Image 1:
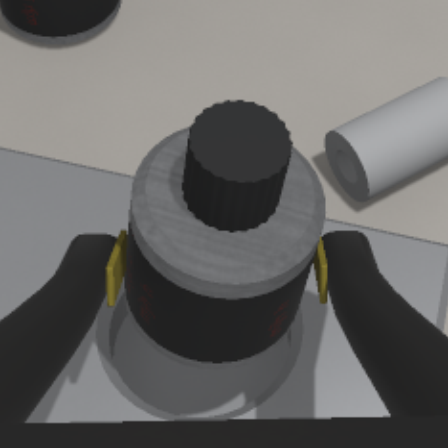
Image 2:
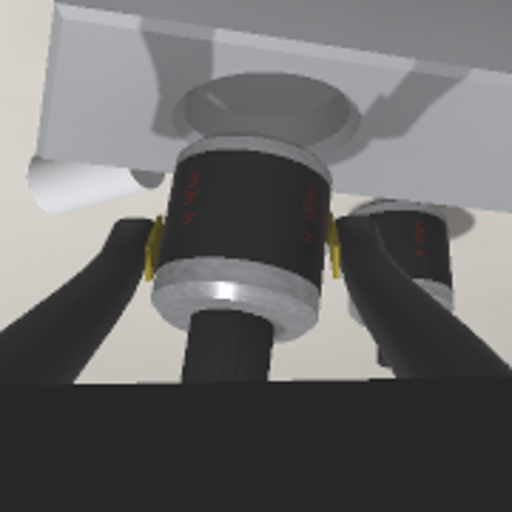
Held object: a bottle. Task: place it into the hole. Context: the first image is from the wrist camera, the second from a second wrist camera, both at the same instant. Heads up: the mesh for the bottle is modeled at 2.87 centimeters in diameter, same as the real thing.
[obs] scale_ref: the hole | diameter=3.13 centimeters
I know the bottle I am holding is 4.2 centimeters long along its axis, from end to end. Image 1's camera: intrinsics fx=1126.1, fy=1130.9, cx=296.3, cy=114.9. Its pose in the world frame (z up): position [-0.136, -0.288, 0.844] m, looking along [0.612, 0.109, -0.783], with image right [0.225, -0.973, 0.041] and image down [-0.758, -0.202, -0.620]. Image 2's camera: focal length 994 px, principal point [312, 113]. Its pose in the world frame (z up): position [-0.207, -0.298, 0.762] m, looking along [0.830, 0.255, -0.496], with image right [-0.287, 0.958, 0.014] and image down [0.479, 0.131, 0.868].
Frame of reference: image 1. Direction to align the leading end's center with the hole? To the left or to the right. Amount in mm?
2.1 mm left
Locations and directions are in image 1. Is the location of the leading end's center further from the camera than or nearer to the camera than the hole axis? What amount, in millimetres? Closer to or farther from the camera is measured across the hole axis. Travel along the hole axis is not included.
0.9 mm further
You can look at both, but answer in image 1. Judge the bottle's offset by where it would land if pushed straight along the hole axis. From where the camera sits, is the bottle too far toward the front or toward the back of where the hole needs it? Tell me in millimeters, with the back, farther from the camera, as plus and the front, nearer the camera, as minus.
+0.9 mm
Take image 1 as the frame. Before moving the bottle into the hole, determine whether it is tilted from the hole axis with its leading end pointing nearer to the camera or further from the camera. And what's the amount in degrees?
1 deg nearer
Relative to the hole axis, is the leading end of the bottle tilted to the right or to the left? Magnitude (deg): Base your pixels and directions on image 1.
7 deg left
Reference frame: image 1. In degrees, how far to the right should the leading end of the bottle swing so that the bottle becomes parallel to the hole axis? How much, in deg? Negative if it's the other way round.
+7
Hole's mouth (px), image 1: [200, 325]
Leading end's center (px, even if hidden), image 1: [211, 296]
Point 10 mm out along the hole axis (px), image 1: [198, 296]
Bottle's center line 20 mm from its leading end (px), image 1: [223, 229]
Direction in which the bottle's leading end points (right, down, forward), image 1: [-0.15, 0.63, 0.76]
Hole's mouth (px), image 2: [267, 122]
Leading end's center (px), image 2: [255, 163]
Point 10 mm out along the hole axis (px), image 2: [266, 169]
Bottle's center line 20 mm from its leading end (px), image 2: [240, 266]
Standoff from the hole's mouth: 8.2 mm
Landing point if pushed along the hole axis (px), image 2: [256, 124]
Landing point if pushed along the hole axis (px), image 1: [212, 319]
